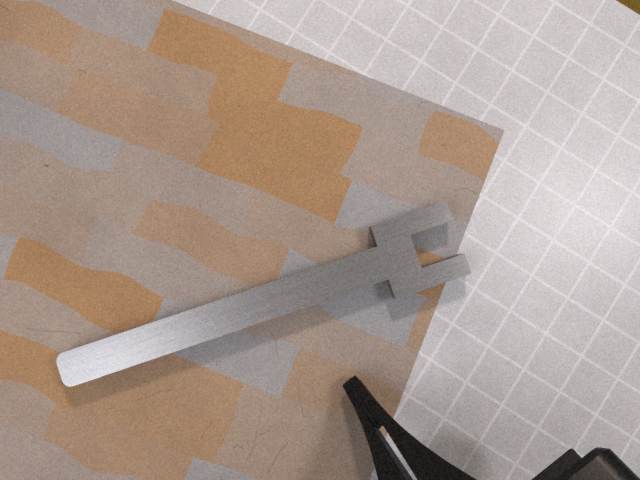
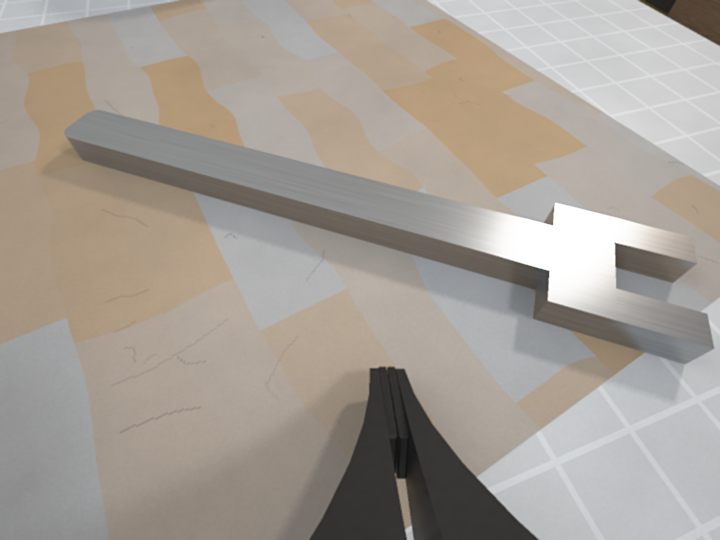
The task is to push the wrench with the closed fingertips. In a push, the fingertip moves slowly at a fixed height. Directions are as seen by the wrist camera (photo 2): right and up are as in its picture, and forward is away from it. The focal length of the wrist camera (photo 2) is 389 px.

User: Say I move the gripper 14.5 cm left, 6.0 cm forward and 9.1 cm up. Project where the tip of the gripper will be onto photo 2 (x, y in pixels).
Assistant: (38, 131)

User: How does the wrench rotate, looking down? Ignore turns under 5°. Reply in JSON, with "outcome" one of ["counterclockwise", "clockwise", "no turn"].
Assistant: {"outcome": "no turn"}
